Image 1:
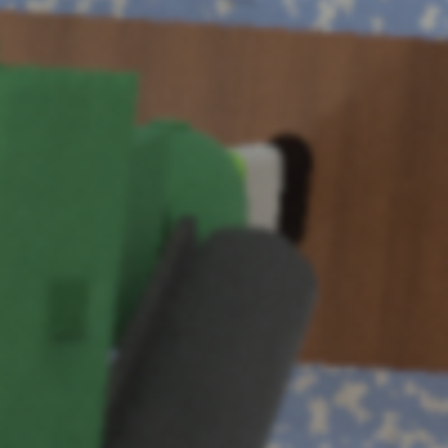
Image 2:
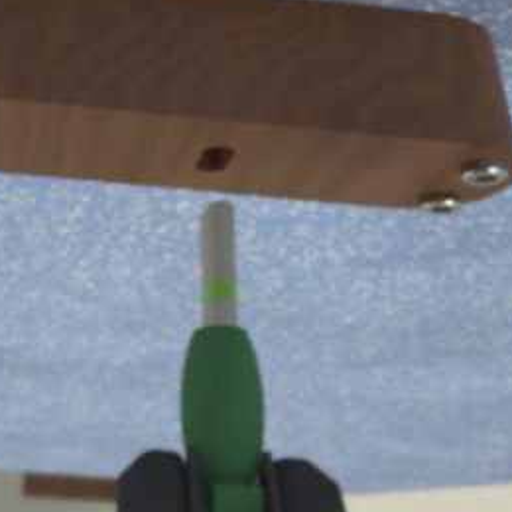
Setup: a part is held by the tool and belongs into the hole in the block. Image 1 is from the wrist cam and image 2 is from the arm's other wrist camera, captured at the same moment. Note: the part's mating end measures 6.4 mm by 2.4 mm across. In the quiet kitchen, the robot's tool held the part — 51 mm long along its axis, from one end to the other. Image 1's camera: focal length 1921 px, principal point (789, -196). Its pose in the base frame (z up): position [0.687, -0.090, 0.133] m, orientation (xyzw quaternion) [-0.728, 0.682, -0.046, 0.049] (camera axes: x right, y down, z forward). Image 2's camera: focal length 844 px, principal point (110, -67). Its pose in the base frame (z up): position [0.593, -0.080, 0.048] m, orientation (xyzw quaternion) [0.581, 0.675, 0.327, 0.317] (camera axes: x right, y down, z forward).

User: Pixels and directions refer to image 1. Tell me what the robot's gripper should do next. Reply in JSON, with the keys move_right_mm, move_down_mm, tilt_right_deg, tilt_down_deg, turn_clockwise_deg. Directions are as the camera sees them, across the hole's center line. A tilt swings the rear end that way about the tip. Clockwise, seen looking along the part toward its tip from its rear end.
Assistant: {"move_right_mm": 0.1, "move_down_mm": 0.0, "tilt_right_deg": 0, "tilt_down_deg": 0, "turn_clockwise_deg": 0}

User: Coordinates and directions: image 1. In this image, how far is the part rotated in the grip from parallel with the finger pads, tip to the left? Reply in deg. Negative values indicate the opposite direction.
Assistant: 0.0

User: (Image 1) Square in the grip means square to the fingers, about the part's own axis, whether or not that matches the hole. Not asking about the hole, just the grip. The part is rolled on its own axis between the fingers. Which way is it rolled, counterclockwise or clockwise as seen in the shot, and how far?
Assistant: Clockwise, 3.7°

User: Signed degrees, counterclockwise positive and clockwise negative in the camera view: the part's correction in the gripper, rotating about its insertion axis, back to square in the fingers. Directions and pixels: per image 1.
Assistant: 3.7°

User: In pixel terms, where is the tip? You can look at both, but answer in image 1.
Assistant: (258, 199)

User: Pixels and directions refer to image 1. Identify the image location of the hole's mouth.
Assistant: (283, 193)

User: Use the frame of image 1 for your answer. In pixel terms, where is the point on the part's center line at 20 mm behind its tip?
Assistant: (142, 229)

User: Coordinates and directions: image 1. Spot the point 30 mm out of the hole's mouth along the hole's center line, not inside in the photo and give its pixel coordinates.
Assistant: (109, 238)

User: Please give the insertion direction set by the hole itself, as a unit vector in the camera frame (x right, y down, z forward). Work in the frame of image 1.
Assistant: [0.00, 0.13, 0.99]

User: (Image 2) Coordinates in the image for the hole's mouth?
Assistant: (215, 159)

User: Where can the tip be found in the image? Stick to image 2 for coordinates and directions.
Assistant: (216, 210)

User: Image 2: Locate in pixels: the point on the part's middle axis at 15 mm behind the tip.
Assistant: (221, 376)

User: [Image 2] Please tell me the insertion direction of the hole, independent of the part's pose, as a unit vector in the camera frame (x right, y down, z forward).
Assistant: [0.05, -0.81, 0.59]

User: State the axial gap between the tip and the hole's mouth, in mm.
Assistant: 5.3

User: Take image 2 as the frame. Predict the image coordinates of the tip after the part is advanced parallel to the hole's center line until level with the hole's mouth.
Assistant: (215, 159)

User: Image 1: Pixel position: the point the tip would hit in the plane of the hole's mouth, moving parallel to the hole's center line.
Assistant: (282, 193)
